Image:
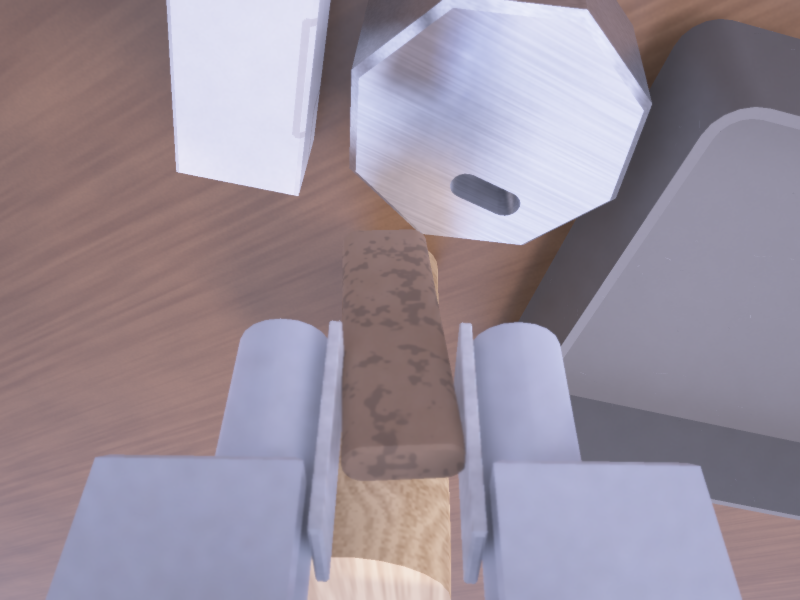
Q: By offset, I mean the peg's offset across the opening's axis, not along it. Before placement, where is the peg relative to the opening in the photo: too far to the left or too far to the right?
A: It's too far to the left.
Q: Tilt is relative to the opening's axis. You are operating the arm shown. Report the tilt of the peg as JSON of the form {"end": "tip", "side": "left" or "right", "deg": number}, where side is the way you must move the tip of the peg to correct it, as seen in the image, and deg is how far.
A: {"end": "tip", "side": "right", "deg": 8}
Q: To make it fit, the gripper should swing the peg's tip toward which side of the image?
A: Right
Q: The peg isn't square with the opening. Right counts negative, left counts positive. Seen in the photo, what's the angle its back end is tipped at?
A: -8°
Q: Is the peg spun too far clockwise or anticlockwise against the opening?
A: anticlockwise
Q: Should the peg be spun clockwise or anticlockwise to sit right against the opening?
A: clockwise
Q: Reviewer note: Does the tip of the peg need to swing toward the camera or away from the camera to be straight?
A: The tip needs to swing 16° toward the camera.
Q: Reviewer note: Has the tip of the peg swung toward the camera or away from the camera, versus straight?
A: The tip has swung 16° away from the camera.
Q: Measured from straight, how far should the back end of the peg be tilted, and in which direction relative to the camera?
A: 16°, away from the camera
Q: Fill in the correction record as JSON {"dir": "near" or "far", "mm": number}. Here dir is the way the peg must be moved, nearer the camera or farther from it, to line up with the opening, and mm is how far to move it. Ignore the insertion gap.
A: {"dir": "far", "mm": 8.9}
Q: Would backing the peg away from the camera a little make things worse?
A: No
